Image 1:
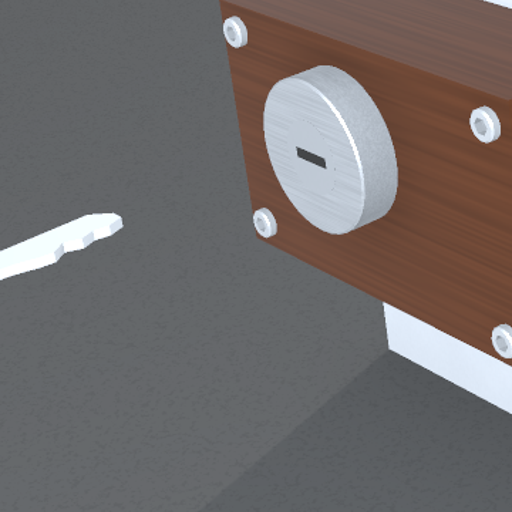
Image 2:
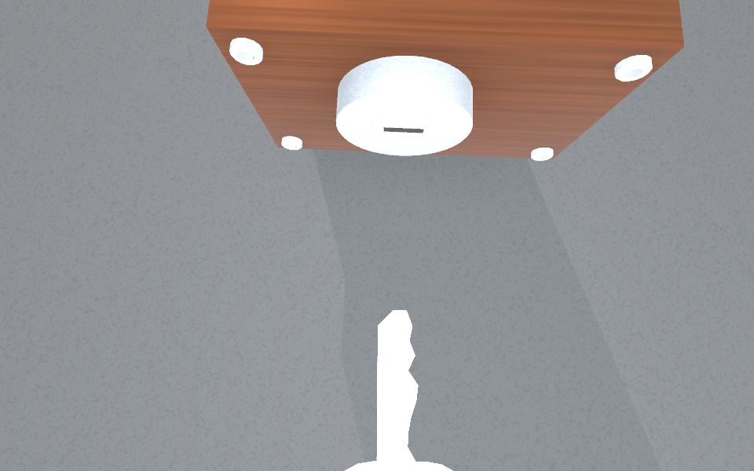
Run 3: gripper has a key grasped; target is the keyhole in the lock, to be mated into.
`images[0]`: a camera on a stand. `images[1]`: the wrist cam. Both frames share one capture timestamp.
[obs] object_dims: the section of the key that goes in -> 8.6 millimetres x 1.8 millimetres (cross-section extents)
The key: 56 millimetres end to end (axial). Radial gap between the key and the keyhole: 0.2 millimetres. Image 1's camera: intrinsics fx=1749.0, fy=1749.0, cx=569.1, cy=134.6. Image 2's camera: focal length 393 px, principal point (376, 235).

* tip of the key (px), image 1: (117, 219)
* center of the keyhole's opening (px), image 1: (311, 157)
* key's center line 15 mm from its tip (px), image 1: (38, 253)
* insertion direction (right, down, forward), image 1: [0.72, -0.33, 0.61]
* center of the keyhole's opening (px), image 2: (403, 130)
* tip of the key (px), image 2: (399, 310)
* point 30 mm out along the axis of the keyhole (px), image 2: (398, 263)
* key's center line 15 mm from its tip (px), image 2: (399, 390)
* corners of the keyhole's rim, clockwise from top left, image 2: (383, 127), (423, 128), (422, 133), (383, 131)
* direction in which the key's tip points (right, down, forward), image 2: [0.01, -0.98, 0.19]
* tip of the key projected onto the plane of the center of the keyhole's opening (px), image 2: (406, 123)
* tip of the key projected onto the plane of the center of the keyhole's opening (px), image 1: (310, 141)
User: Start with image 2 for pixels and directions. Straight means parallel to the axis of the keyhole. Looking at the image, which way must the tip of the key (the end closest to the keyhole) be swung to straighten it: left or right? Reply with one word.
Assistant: right
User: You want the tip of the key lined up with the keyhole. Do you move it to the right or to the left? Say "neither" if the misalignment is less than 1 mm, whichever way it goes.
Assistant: neither
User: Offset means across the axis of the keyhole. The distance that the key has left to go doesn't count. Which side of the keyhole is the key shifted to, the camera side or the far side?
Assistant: The camera side, 3.2 mm.
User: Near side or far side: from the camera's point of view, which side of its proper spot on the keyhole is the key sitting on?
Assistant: Near side
